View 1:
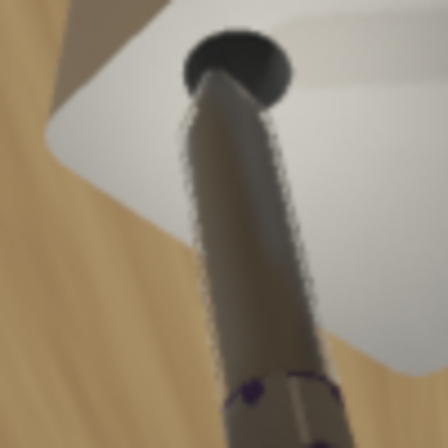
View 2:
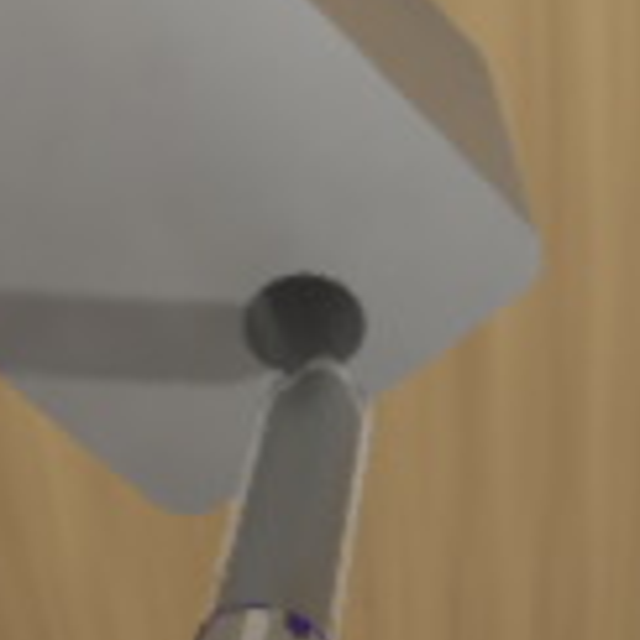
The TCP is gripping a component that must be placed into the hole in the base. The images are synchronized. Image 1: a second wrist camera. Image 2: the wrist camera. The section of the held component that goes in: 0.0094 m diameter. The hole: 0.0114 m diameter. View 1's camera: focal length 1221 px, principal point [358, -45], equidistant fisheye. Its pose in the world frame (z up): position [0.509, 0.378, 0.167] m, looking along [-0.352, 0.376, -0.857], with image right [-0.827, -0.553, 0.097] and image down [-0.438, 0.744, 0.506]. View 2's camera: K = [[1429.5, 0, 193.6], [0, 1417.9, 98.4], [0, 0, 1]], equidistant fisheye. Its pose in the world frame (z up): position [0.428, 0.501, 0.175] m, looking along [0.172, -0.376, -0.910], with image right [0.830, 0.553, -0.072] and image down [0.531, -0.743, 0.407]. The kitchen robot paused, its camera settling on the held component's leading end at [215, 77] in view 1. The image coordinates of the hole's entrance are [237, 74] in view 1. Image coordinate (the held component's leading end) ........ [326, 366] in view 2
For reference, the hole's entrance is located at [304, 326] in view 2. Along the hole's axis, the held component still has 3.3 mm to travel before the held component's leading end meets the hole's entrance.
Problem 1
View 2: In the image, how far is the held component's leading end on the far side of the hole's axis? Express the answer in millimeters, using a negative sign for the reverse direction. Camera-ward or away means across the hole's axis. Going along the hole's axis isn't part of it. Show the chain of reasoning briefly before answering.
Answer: View 2: tip at [326, 366], hole at [304, 326]
View 1: tip at [215, 77], hole at [237, 74]
Let g be the gap along the axis, d the offset away from view 2's camera, and s the offset to the right in view 2
s ≈ 2.0 mm
In view 2 it looks 3.7 mm out along the axis: 0.55 g + 0.84 d - 0.01 s = 3.7
In view 1 it looks 0.2 mm out along the axis: 0.59 g - 0.81 d + 0.06 s = 0.2
Solving: g = 3.3 mm, d = 2.3 mm
So: 2.3

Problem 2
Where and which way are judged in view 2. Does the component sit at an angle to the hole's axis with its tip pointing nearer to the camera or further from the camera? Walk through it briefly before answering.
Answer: If it were straight, the component would be seen about 35° from end-on
It's seen about 31° from end-on
Its rear end leans 35 - 31 = 4° nearer to the camera, so its tip points further from the camera
So: further

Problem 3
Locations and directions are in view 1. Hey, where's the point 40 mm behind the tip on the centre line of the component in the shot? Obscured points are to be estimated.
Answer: [281, 406]

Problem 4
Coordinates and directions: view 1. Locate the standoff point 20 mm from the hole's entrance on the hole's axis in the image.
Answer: [241, 204]

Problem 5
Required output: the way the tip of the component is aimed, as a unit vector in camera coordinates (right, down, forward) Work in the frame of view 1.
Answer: [-0.21, -0.56, 0.80]

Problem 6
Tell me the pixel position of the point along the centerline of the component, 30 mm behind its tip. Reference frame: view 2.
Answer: [282, 567]

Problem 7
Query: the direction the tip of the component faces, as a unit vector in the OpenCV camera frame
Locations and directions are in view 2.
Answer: [0.19, -0.33, 0.93]

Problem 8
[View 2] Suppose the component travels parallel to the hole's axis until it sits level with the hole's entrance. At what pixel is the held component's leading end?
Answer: [326, 346]

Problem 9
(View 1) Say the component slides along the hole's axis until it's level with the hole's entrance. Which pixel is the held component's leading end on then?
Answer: [215, 58]
